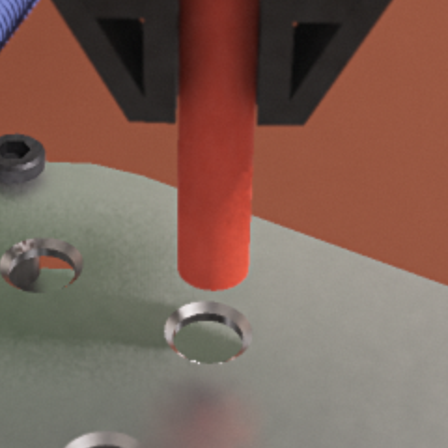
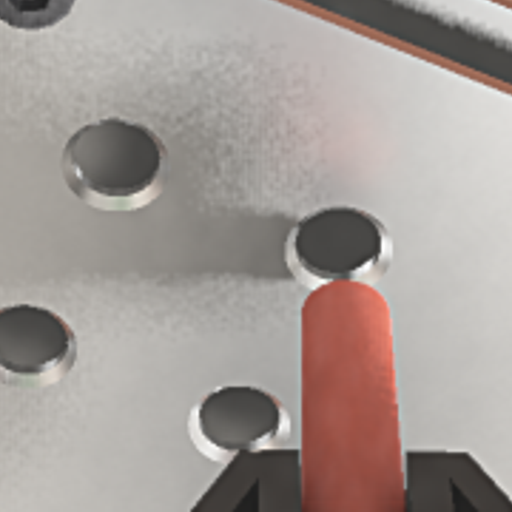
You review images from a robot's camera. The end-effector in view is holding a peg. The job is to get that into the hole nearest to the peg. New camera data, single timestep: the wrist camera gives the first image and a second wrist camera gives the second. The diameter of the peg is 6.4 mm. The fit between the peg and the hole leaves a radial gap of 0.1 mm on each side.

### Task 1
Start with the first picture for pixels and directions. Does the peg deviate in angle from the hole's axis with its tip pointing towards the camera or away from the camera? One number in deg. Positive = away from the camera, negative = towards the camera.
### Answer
-1
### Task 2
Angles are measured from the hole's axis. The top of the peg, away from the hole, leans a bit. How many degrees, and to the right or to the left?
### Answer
2° to the left
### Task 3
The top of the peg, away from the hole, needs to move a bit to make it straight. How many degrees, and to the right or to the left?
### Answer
2° to the right
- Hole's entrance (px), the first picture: (208, 331)
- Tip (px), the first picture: (213, 267)
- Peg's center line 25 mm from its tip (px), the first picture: (218, 24)
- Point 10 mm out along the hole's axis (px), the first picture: (214, 249)
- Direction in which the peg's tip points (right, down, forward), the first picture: [-0.02, 0.85, 0.52]
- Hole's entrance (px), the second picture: (338, 251)
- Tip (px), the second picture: (345, 317)
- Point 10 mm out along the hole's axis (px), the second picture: (347, 336)
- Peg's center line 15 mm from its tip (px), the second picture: (351, 464)
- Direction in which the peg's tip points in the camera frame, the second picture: [0.07, -0.36, 0.93]
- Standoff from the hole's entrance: 8 mm
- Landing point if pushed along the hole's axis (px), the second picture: (338, 250)
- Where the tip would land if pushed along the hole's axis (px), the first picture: (208, 331)
